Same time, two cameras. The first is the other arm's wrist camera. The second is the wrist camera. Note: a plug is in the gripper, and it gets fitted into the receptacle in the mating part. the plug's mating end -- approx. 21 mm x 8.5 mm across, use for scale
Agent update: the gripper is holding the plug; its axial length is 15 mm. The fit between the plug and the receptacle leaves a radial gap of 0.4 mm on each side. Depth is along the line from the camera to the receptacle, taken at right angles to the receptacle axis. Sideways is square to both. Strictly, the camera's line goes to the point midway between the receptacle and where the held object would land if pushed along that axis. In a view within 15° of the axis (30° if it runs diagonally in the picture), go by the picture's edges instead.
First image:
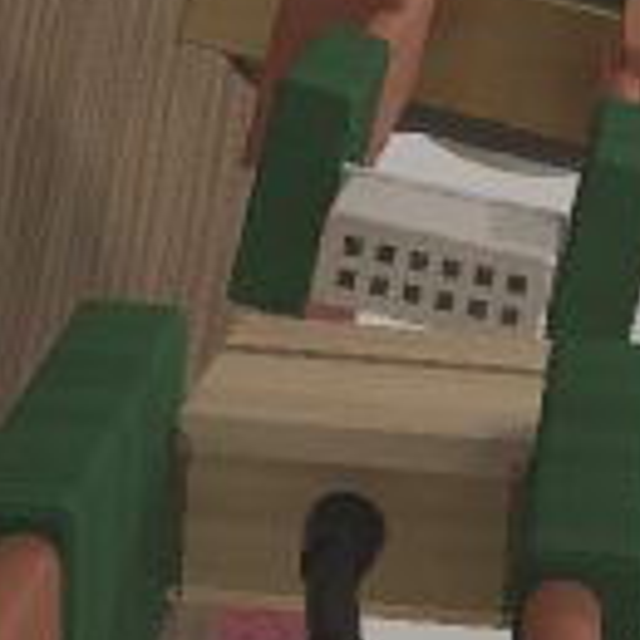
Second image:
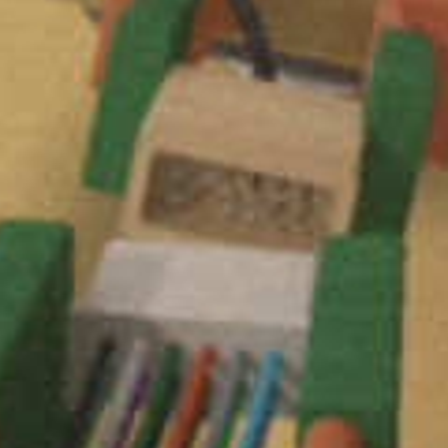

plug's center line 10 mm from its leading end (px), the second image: (198, 336)
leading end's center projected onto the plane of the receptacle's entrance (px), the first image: (395, 370)
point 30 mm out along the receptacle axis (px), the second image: (198, 343)
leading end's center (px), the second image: (212, 285)
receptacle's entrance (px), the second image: (238, 206)
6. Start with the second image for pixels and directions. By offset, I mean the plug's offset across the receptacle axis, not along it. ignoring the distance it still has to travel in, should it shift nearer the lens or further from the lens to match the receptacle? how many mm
further from the lens, 3 mm
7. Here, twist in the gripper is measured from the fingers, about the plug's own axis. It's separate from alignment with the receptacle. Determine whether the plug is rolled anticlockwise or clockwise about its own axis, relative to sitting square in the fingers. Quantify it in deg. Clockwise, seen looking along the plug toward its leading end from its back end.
2° clockwise
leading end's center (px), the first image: (431, 281)
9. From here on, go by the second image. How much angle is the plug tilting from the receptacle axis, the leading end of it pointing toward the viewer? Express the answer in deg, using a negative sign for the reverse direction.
-1
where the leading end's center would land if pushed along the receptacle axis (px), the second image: (243, 182)
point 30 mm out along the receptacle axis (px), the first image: (436, 296)
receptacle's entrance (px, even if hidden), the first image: (392, 409)
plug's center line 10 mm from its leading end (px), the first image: (442, 249)
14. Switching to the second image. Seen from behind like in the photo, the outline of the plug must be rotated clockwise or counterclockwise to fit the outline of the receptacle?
clockwise
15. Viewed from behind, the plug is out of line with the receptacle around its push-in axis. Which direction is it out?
Counterclockwise
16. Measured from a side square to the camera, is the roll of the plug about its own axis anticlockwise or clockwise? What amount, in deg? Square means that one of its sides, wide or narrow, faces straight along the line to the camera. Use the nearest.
12° anticlockwise
